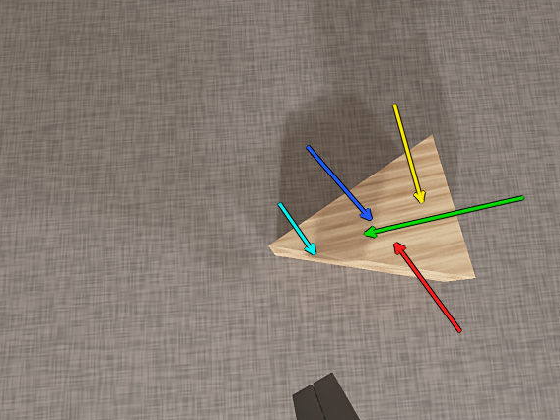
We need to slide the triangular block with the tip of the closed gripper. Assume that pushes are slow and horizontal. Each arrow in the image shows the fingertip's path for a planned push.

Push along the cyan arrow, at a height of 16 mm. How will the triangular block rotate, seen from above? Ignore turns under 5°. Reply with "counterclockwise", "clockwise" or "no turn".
counterclockwise
